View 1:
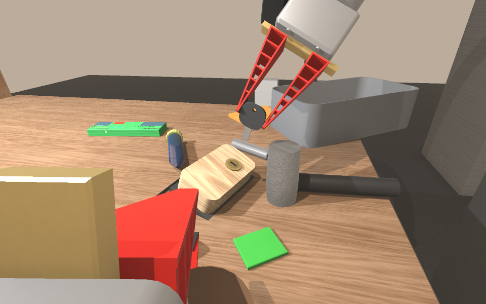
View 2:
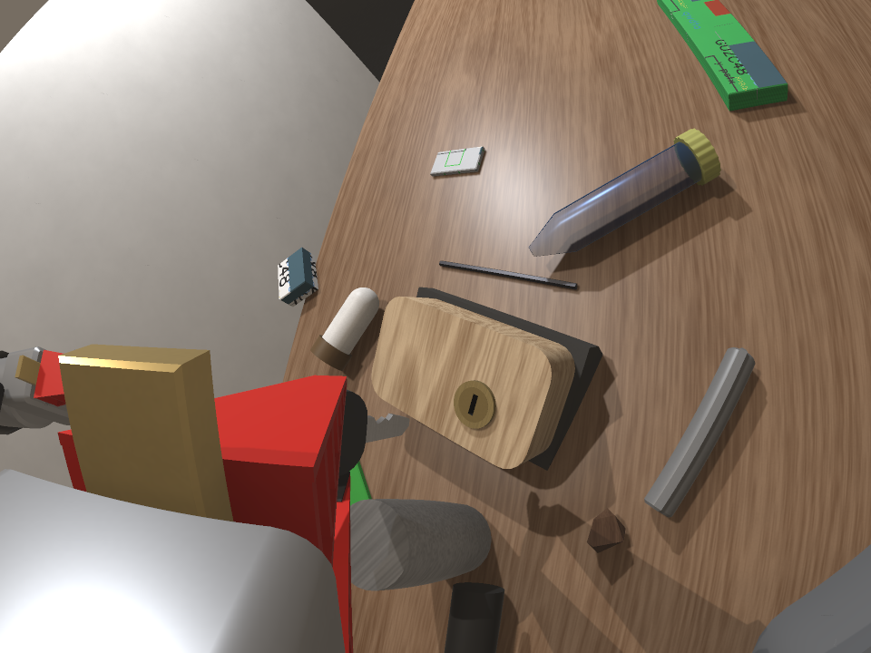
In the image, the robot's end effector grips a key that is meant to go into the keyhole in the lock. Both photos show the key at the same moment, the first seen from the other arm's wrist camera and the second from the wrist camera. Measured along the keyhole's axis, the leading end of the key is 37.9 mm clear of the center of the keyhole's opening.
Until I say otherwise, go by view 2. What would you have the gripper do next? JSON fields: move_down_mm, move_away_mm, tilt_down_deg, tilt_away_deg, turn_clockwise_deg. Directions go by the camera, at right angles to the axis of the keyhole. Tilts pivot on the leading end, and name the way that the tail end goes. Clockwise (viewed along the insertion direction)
{"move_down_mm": 0.0, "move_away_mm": -0.8, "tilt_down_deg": 2, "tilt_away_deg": -2, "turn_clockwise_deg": 10}
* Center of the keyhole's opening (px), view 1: x=233, y=164
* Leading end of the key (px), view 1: x=243, y=140
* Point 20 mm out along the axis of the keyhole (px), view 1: x=238, y=151
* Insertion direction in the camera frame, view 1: [-0.31, 0.73, 0.61]
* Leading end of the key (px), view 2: x=407, y=421
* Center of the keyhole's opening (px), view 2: x=473, y=404
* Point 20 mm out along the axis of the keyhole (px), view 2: x=441, y=412
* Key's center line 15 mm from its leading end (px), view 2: x=373, y=427
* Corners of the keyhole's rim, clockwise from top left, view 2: x=473, y=393, x=478, y=396, x=472, y=415, x=467, y=413
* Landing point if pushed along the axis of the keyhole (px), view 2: x=471, y=405
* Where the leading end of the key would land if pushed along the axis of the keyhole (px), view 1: x=233, y=164
